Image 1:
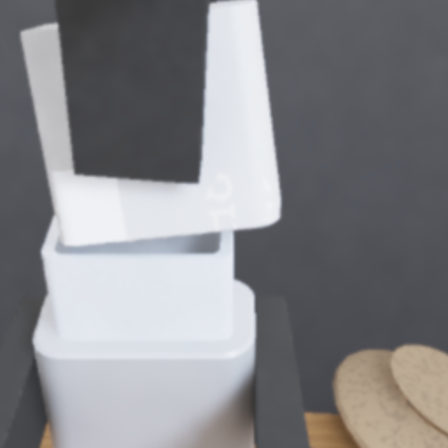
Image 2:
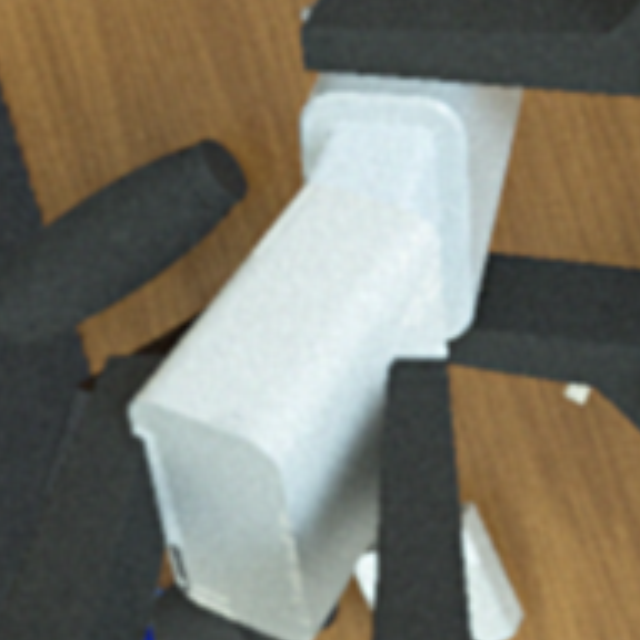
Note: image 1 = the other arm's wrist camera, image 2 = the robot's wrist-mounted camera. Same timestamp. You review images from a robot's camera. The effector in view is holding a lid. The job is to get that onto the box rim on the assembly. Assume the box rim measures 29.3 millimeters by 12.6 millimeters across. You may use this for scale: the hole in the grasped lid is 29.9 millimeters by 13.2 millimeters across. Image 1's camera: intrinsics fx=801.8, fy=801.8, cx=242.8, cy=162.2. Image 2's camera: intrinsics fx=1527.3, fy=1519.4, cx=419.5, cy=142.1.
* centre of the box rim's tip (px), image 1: (140, 233)
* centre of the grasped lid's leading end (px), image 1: (173, 220)
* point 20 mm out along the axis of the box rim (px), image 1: (131, 122)
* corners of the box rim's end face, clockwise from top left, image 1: (56, 210), (232, 210), (231, 257), (39, 257)
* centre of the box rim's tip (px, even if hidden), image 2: (358, 314)
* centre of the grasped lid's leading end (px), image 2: (379, 306)
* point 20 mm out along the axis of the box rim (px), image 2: (317, 439)
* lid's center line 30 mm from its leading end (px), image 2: (230, 521)
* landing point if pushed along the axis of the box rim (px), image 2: (388, 275)
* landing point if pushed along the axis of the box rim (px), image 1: (175, 247)

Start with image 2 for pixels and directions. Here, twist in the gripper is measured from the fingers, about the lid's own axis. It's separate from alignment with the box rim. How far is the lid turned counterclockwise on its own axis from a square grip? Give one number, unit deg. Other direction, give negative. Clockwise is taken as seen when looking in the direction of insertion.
3.0

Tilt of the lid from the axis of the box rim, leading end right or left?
right

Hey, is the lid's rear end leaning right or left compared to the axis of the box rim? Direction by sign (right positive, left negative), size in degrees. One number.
-14.1

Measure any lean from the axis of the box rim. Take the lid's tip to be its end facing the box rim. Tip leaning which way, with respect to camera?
Toward the camera.

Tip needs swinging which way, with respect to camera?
Away from the camera.

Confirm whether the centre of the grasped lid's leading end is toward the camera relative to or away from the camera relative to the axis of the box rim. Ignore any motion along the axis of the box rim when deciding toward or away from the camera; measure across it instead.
toward

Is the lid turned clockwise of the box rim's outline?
Yes.

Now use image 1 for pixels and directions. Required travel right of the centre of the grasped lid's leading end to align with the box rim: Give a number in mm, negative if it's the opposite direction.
-5

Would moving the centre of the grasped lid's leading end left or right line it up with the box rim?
left

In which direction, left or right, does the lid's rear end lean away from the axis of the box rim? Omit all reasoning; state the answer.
left
